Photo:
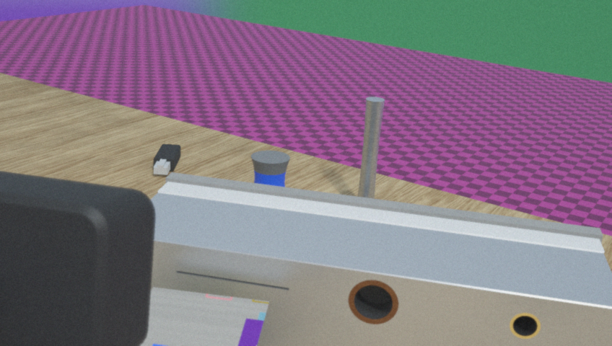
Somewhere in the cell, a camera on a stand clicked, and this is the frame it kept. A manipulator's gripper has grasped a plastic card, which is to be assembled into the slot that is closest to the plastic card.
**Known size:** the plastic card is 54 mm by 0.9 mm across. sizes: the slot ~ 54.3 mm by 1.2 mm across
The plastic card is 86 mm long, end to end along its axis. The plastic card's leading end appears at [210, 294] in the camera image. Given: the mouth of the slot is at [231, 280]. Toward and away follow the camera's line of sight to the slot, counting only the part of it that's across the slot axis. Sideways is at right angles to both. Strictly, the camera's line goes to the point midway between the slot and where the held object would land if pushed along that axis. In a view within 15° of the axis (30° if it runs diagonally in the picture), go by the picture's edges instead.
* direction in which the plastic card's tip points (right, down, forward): [0.16, -0.57, 0.81]
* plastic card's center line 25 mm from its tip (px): [195, 336]
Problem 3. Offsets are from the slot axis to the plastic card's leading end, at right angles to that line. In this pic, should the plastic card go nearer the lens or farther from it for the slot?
Nearer
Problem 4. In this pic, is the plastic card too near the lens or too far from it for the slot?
Too far
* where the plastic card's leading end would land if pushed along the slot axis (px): [218, 283]
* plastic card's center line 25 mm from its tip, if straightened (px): [191, 323]
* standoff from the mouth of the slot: 11.1 mm
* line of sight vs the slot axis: 33°
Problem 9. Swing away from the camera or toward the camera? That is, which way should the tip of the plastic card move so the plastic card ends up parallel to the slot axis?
away
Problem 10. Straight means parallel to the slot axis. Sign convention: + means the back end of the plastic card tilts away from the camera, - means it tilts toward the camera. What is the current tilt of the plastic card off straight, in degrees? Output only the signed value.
+12
